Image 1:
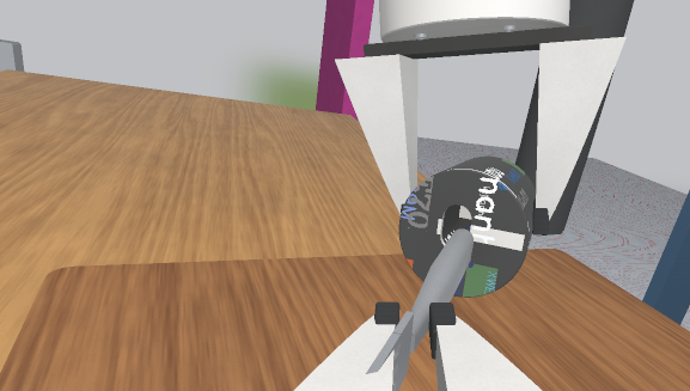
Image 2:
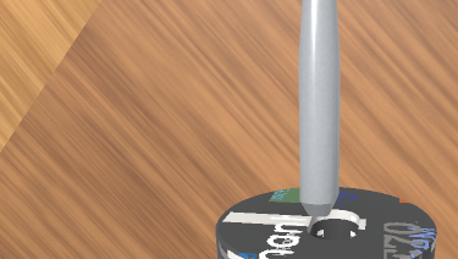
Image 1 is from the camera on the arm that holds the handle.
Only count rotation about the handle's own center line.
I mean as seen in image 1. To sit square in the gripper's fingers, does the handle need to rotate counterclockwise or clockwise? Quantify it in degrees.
Counterclockwise, 4 deg
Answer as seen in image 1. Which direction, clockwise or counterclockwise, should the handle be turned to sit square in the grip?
Counterclockwise
